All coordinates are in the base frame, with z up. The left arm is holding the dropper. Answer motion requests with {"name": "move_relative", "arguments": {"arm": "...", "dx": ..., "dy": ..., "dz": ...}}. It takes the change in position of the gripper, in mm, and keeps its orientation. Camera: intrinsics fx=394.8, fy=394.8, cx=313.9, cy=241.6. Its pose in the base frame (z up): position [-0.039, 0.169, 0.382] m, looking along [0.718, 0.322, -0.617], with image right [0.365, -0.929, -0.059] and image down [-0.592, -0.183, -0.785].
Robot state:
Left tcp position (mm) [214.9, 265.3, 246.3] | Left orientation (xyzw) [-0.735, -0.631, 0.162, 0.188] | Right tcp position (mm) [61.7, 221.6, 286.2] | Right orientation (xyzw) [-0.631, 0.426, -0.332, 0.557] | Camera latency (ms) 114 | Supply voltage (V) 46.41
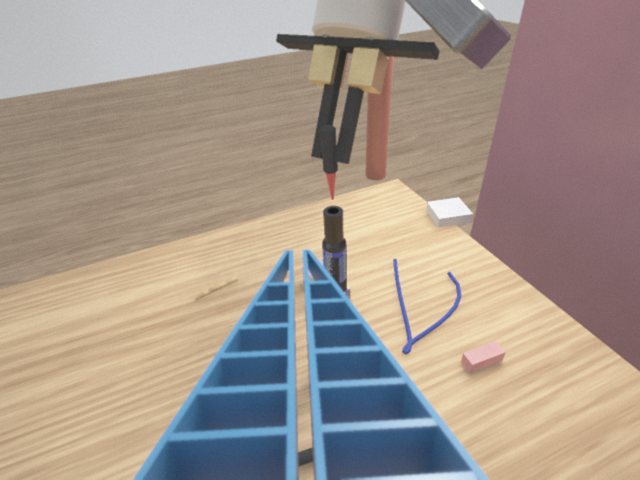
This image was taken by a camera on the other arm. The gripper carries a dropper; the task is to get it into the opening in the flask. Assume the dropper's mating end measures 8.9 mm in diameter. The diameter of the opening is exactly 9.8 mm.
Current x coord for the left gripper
214.9 mm
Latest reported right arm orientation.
[-0.631, 0.426, -0.332, 0.557]
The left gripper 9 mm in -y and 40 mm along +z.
{"name": "move_relative", "arguments": {"arm": "left", "dx": 0.0, "dy": -9.0, "dz": 40.0}}
